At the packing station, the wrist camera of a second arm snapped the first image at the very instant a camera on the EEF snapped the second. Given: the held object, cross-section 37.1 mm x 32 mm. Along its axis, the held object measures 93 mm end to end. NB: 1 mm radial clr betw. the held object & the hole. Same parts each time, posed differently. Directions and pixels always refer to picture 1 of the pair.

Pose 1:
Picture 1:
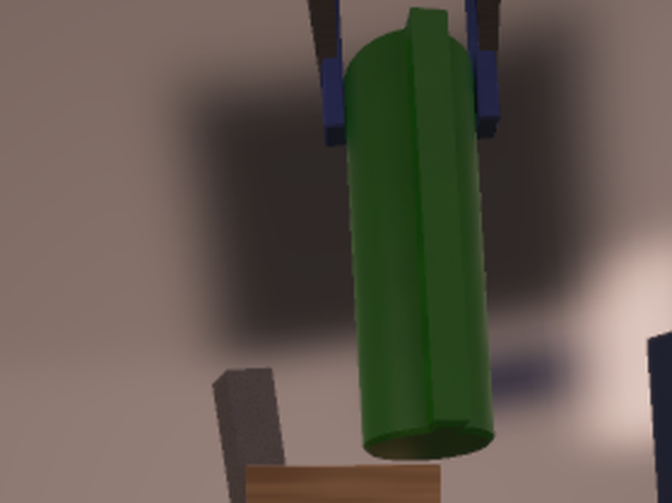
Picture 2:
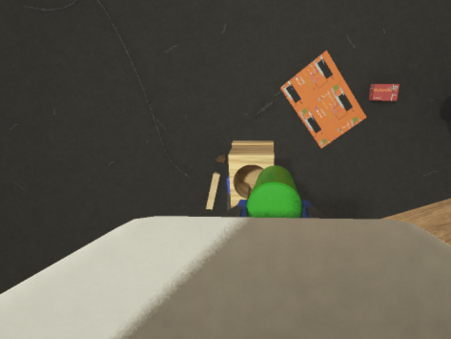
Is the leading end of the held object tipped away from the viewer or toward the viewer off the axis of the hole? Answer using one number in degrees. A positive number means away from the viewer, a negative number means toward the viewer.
-9.0

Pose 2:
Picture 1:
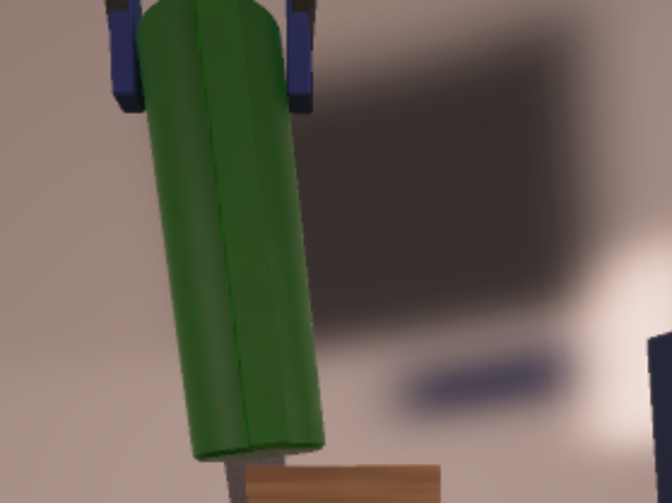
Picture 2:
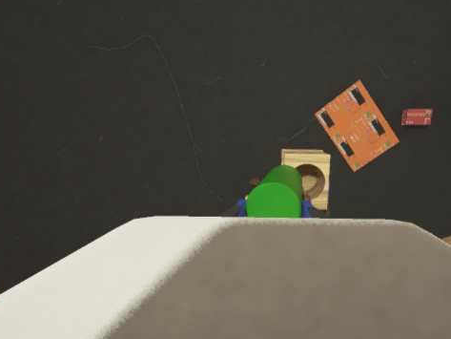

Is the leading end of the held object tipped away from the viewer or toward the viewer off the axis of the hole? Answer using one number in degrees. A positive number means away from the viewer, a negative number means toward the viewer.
+0.1

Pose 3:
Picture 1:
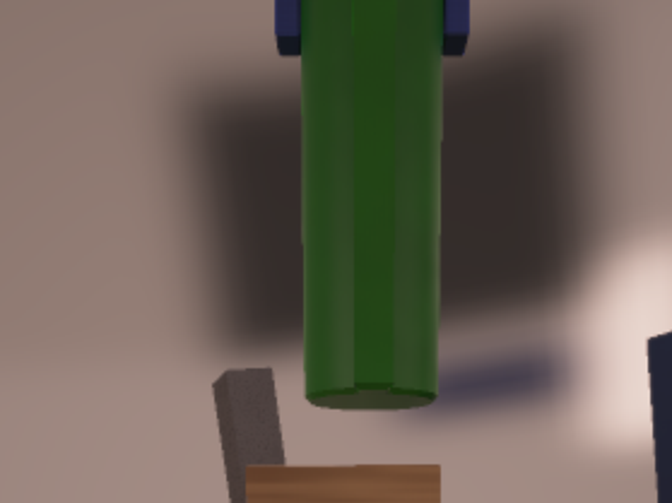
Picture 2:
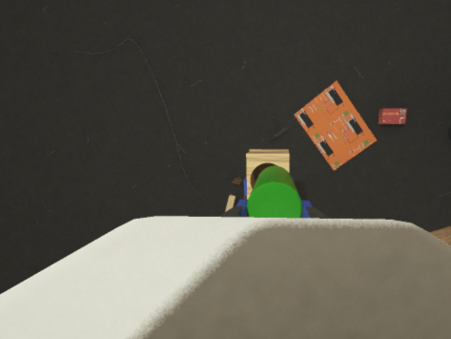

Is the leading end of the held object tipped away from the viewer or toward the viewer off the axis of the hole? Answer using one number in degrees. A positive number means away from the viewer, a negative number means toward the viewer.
-0.3

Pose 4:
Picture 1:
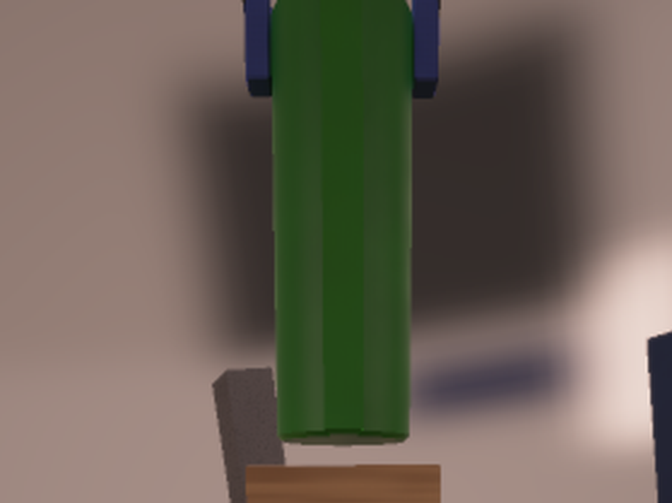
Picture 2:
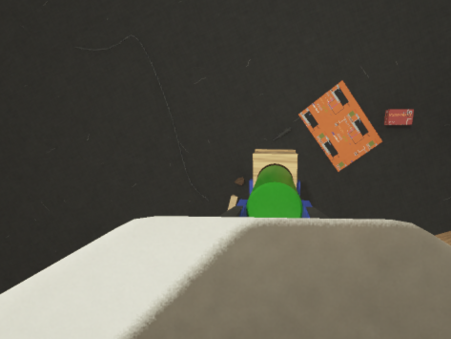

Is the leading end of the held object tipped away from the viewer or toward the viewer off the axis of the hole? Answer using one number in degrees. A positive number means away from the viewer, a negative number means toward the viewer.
0.0

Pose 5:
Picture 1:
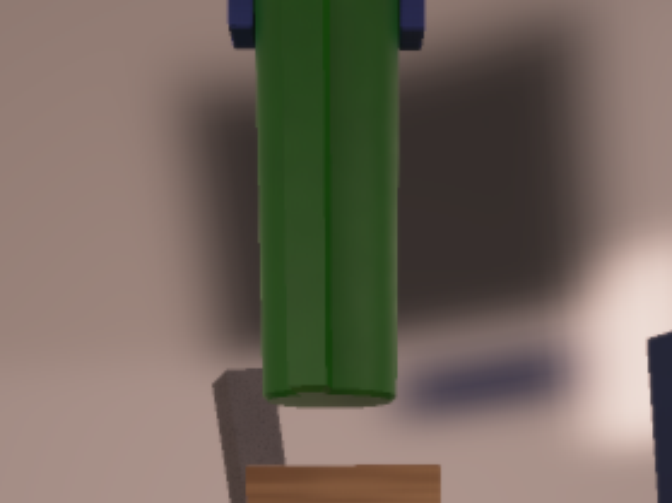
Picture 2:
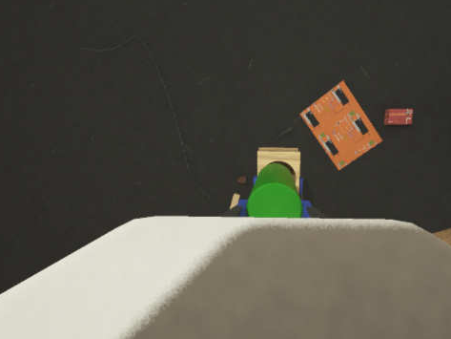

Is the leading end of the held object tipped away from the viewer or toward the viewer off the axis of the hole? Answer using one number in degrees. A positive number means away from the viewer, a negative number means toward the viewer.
+1.3

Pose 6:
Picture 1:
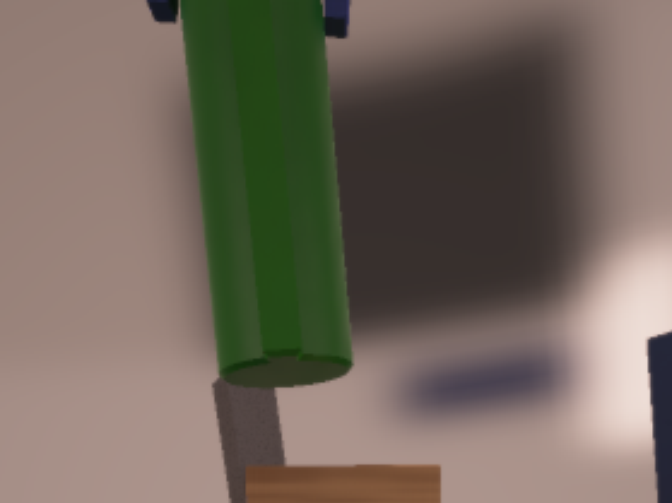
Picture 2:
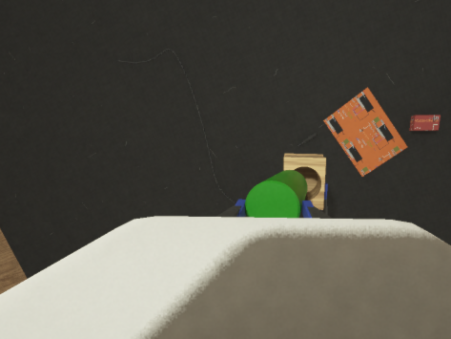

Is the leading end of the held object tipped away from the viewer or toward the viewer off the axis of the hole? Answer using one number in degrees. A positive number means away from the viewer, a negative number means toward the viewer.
-1.6
